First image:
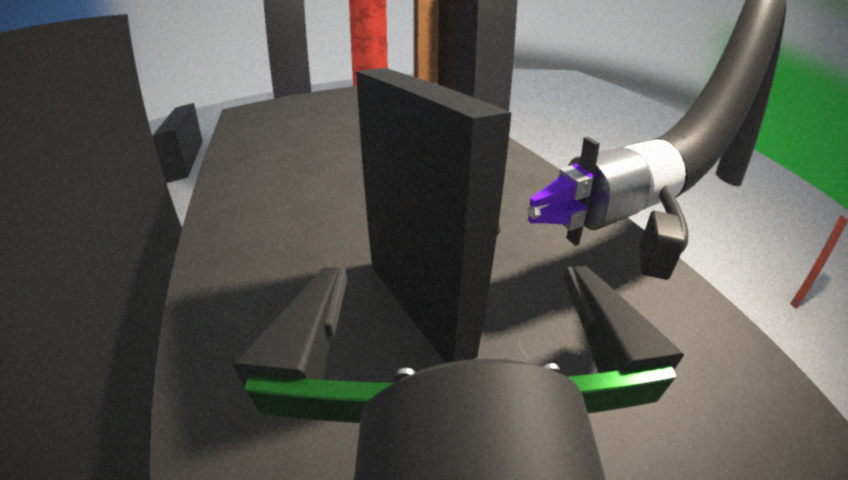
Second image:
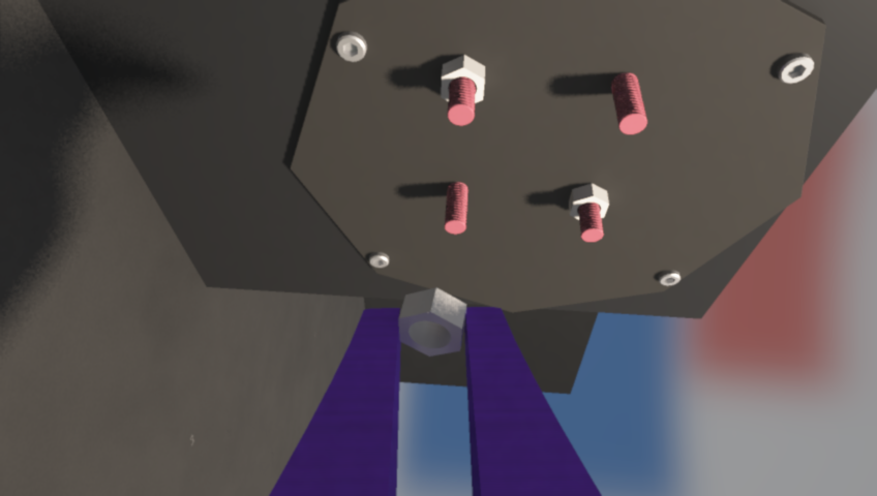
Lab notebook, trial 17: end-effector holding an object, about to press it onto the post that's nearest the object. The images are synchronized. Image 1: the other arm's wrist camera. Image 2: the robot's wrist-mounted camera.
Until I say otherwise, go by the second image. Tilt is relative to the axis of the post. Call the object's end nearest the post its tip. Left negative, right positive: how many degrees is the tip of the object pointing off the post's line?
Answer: 7°

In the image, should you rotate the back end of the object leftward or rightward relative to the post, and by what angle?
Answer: Rightward, 7°

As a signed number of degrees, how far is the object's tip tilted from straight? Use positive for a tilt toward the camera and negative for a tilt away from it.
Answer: -9°

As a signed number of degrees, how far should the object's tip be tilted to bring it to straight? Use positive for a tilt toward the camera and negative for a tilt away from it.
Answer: +9°

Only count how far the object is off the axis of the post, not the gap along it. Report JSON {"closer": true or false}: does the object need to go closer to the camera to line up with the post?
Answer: {"closer": false}

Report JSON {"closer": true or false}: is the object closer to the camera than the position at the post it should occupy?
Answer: {"closer": true}

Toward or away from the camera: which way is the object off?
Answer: Toward the camera

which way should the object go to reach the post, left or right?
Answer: right

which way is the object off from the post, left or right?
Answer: left

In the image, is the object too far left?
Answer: Yes
